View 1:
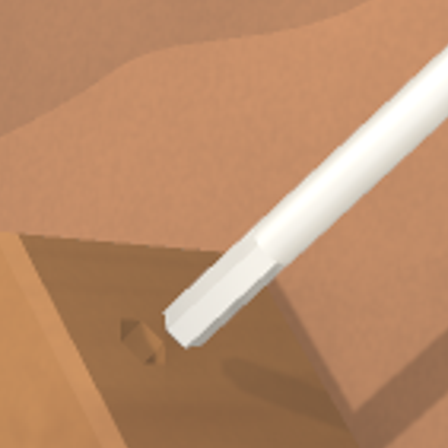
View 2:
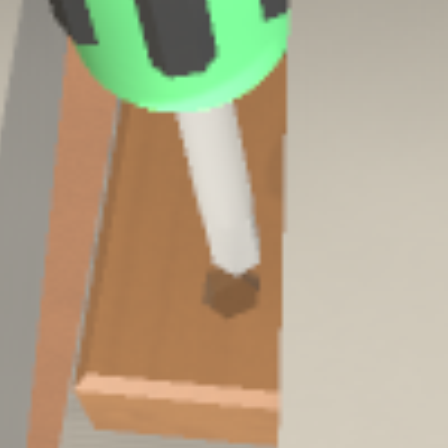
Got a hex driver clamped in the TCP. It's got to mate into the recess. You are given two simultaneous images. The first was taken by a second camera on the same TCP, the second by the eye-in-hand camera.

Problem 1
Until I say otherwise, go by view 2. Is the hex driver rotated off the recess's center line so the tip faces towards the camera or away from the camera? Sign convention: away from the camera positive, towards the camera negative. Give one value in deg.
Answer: 1

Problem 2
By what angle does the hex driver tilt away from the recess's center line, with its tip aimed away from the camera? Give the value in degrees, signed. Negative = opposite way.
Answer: 1

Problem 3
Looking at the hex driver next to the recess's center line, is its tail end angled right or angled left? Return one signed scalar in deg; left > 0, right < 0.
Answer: -2

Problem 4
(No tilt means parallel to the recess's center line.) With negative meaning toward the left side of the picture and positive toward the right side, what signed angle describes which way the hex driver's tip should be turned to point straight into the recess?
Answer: +2°

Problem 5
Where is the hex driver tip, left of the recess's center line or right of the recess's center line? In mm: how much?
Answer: 1.3 mm right

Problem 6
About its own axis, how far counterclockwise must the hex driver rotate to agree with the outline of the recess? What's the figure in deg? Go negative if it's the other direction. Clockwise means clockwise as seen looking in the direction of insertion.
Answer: -7

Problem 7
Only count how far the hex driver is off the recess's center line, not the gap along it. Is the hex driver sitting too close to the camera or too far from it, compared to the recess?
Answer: Too far

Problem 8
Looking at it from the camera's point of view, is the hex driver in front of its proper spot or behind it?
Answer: behind

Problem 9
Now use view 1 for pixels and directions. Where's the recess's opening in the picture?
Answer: [142, 341]

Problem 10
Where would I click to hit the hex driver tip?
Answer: [180, 330]

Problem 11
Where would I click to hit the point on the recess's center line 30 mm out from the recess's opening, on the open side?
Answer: [421, 57]

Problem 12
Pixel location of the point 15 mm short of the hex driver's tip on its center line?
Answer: [320, 199]

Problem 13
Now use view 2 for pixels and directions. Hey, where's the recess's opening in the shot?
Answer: [231, 289]

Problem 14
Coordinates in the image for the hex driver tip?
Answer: [236, 252]

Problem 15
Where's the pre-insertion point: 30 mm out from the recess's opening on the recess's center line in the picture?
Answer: [173, 132]

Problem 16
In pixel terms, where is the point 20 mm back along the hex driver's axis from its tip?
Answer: [214, 151]

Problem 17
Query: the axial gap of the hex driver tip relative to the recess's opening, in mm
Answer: 1.7

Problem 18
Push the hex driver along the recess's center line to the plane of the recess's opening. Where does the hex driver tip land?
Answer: [239, 260]

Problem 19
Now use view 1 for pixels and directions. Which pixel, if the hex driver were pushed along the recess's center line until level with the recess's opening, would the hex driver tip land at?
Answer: [165, 345]
